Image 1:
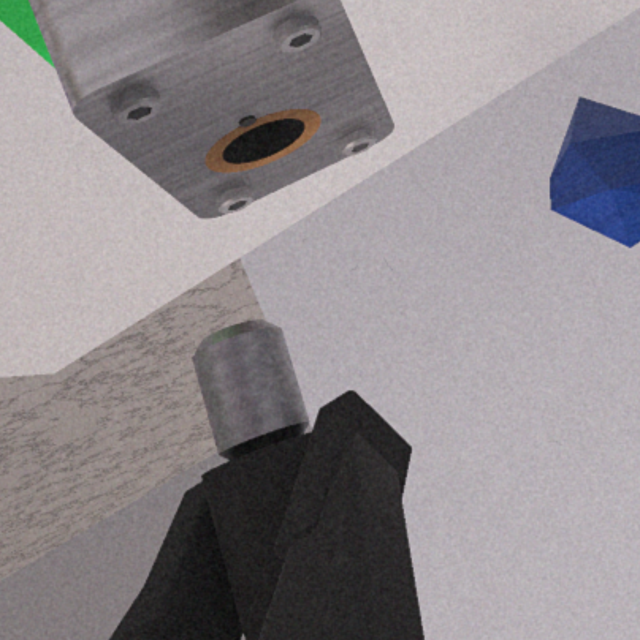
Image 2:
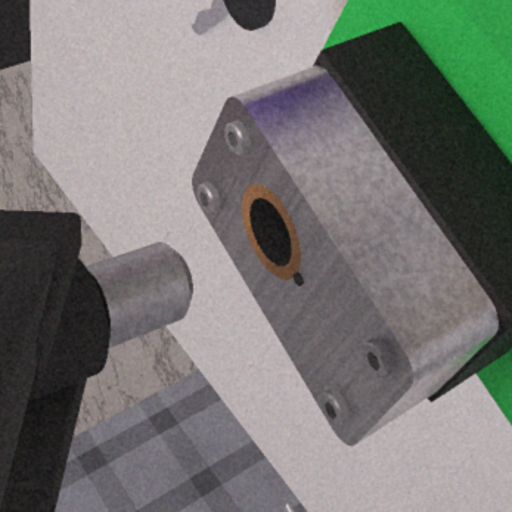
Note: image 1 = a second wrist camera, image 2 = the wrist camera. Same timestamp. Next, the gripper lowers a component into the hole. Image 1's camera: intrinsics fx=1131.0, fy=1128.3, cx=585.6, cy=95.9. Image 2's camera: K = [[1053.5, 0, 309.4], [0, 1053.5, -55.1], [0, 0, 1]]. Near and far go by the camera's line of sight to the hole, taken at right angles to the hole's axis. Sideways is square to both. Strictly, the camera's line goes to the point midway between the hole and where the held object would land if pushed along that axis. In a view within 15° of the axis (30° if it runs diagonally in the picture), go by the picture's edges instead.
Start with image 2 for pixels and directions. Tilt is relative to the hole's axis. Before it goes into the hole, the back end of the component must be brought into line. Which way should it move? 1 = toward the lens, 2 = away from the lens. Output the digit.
2
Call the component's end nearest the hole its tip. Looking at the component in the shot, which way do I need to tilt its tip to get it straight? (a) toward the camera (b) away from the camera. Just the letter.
a
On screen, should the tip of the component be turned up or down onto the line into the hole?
up
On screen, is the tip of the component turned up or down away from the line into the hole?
down
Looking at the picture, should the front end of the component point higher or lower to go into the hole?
higher
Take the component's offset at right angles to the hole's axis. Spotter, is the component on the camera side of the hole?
Yes
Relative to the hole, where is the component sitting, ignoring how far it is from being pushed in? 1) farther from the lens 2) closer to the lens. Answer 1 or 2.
2
